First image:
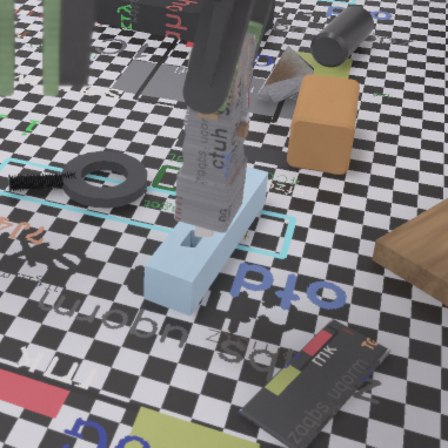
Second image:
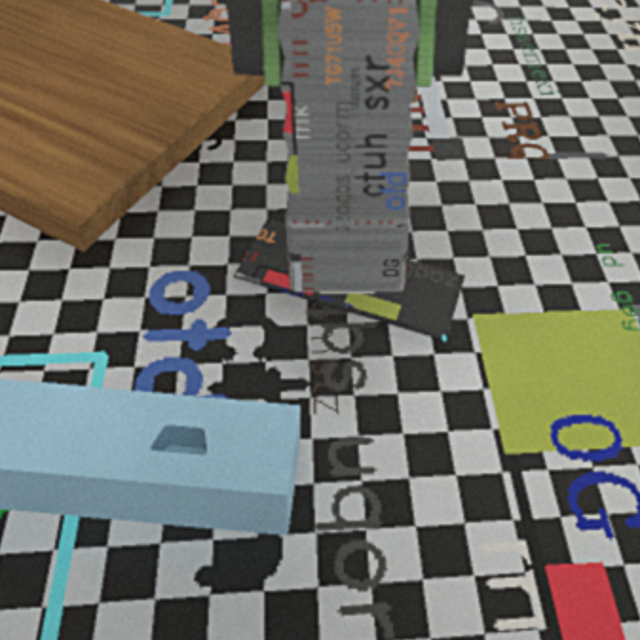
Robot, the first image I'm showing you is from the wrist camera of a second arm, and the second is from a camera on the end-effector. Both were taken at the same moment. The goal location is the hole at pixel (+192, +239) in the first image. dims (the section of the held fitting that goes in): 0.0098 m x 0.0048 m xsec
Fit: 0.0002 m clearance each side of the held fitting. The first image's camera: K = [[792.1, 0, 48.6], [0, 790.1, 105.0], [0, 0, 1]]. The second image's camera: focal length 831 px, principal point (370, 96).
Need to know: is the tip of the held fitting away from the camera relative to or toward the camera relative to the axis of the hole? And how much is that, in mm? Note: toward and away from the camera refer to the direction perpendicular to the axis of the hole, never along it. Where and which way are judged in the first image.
Toward, 30.9 mm
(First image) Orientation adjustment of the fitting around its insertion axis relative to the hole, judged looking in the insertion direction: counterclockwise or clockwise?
clockwise
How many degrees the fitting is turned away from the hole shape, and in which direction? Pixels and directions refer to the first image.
4° counterclockwise
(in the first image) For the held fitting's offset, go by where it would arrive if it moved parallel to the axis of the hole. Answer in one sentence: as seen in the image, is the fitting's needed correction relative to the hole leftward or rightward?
Its needed correction is leftward.
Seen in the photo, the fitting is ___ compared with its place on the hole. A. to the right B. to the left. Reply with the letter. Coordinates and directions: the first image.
A
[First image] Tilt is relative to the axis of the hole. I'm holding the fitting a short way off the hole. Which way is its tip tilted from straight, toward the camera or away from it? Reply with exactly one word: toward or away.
toward
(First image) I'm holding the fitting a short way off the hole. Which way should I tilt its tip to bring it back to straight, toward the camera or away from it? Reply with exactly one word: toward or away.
away
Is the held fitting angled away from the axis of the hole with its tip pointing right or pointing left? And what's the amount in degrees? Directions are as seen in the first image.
Left, 1 degree
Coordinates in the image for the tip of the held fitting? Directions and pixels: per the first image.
(207, 229)
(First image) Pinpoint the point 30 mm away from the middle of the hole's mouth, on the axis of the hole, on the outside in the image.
(196, 167)
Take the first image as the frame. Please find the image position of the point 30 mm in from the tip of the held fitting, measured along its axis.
(215, 141)
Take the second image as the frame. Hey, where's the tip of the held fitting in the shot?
(347, 283)
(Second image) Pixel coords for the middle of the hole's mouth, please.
(181, 439)
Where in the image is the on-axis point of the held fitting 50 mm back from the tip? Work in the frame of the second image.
(348, 42)
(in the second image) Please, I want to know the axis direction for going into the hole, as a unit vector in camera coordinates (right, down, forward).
[-0.06, 0.79, 0.61]
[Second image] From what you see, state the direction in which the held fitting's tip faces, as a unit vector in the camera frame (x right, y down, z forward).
[-0.02, 0.80, 0.61]
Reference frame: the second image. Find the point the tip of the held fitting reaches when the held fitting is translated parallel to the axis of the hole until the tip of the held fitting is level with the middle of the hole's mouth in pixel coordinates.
(340, 379)
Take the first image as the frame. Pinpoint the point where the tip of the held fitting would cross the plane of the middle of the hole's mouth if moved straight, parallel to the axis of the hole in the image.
(202, 302)
